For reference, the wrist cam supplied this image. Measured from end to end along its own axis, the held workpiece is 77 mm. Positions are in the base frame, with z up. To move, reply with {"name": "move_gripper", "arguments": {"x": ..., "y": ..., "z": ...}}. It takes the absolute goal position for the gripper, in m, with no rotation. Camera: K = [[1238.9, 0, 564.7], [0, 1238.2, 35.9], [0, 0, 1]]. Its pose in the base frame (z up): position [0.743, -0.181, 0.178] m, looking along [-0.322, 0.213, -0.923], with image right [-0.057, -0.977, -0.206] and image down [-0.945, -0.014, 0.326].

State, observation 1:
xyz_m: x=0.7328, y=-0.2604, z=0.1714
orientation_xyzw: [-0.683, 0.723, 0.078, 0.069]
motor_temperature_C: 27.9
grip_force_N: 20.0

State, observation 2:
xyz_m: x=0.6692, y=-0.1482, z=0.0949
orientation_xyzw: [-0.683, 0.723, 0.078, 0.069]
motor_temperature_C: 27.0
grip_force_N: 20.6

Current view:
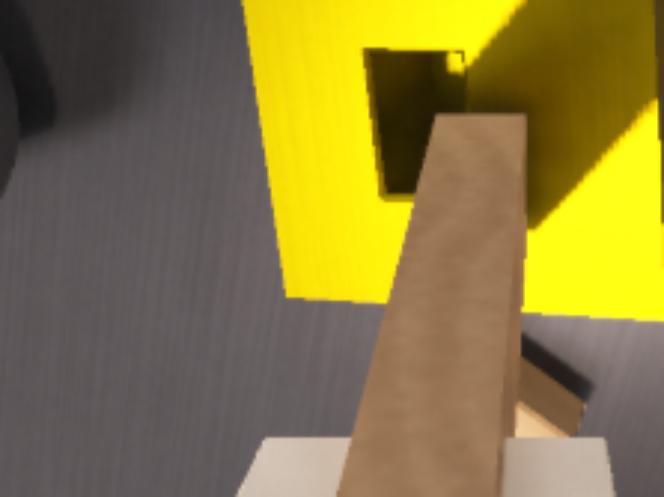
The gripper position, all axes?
x=0.6692, y=-0.1482, z=0.0949

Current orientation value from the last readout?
[-0.683, 0.723, 0.078, 0.069]

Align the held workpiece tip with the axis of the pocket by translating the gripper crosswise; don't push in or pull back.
{"name": "move_gripper", "arguments": {"x": 0.6753, "y": -0.1390, "z": 0.0949}}

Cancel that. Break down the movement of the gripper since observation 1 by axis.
x=-0.0636, y=0.1122, z=-0.0765
